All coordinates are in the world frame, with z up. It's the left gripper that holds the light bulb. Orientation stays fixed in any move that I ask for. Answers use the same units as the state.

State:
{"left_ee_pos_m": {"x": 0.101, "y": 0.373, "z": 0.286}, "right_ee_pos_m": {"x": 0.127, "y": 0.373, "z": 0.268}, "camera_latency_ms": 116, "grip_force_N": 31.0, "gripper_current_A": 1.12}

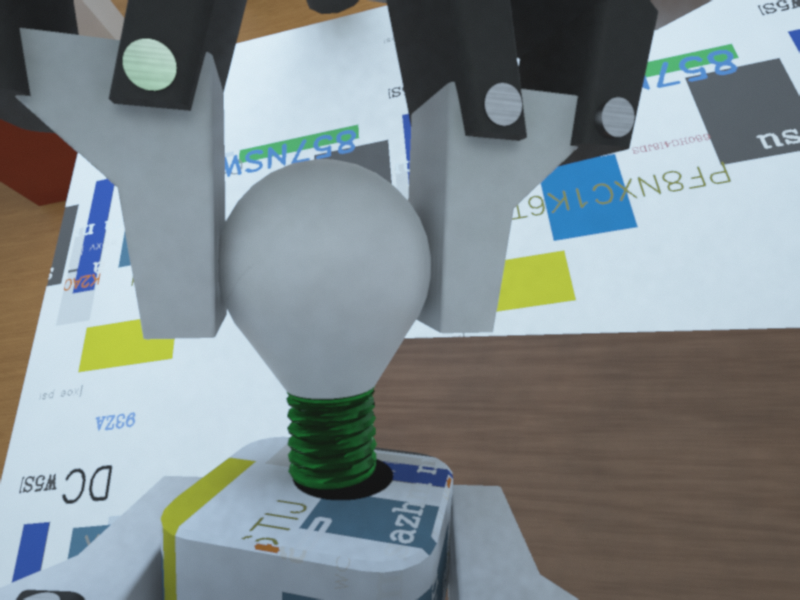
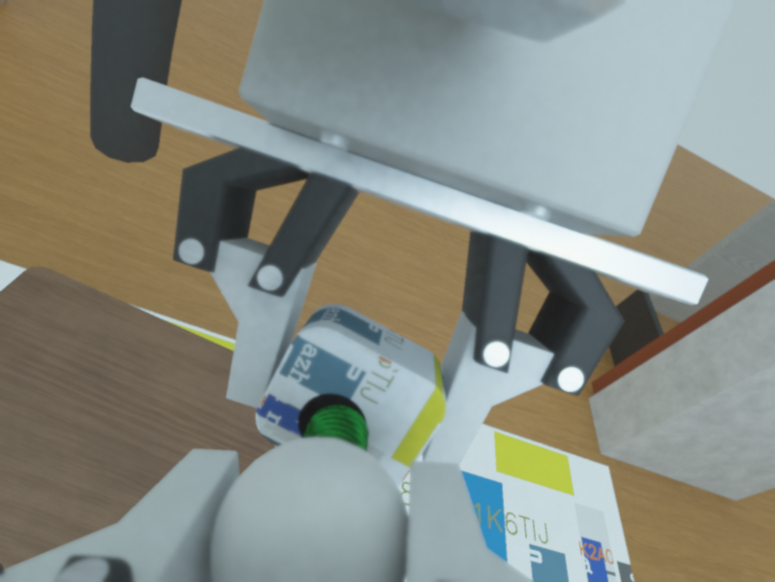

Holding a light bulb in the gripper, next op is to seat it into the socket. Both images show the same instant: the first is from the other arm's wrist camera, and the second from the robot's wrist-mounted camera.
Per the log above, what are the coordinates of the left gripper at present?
{"x": 0.101, "y": 0.373, "z": 0.286}
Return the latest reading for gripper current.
1.12 A
